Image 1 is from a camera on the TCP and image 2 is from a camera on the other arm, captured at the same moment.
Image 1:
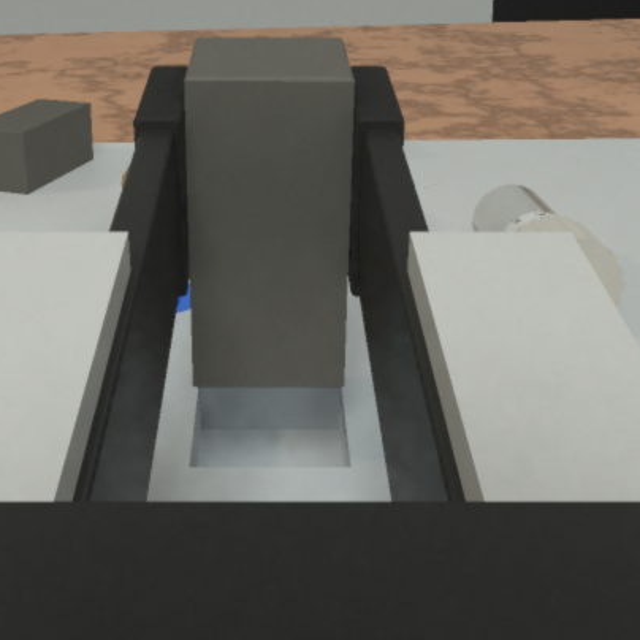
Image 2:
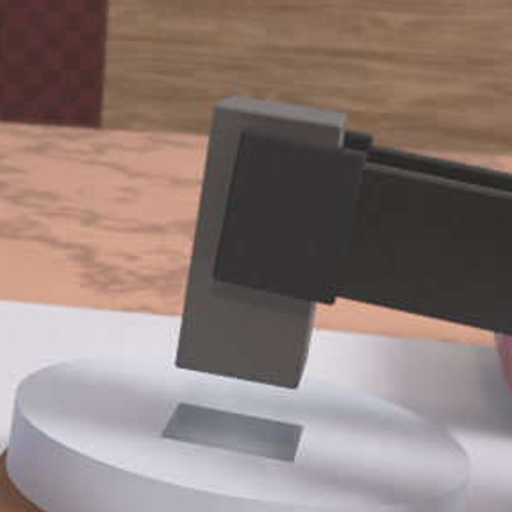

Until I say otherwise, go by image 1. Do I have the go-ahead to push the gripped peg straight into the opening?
Yes. It's lined up and straight, so slide it straight in.
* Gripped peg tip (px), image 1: (268, 349)
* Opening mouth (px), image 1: (270, 419)
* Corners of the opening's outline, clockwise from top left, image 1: (199, 377), (340, 377), (351, 467), (189, 467)
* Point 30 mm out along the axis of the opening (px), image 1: (270, 242)
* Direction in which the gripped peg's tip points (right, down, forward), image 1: [0.00, 0.94, 0.35]
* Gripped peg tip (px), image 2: (242, 364)
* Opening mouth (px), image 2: (233, 431)
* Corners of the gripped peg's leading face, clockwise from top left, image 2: (194, 341), (304, 362), (294, 389), (177, 367)
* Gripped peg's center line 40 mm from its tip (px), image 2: (278, 139)
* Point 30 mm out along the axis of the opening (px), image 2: (260, 265)
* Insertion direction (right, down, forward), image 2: [-0.15, 0.98, 0.16]
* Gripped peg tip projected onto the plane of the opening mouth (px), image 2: (232, 431)
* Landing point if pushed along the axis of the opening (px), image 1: (268, 417)

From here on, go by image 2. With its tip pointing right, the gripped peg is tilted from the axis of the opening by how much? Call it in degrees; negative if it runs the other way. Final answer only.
0.0
